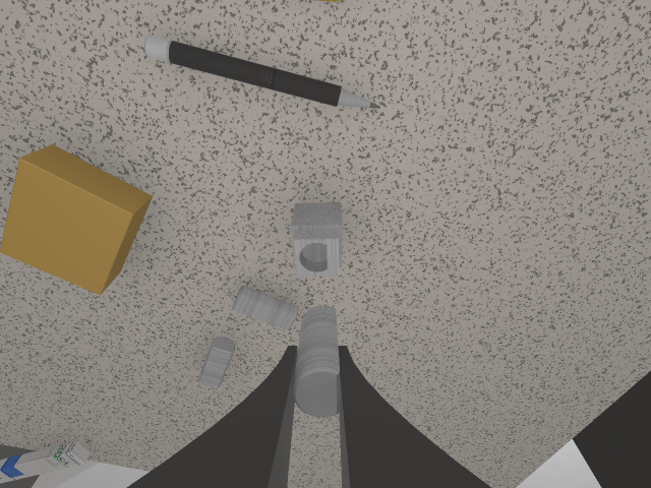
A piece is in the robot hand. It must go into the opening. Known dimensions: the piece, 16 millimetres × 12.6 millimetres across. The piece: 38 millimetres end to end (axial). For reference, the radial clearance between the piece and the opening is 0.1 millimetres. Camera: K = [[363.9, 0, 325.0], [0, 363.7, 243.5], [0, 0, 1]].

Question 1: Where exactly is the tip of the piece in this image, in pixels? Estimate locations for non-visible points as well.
(323,324)
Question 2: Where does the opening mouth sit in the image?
(316,258)
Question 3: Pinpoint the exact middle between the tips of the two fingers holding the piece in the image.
(317,357)
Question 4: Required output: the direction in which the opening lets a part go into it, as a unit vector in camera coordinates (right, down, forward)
[0.01, -0.50, 0.86]
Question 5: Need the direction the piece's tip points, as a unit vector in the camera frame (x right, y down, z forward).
[0.00, -0.28, 0.96]
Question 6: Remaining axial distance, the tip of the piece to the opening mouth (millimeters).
44.6 mm
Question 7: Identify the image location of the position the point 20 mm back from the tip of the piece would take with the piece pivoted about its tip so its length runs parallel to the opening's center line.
(322,368)
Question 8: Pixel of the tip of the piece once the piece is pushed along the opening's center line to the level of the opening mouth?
(324,258)
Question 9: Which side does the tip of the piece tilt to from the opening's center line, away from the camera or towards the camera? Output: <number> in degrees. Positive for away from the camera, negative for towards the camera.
14
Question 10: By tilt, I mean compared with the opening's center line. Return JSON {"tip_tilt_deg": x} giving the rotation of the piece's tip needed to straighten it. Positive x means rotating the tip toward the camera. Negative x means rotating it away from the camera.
{"tip_tilt_deg": 14}
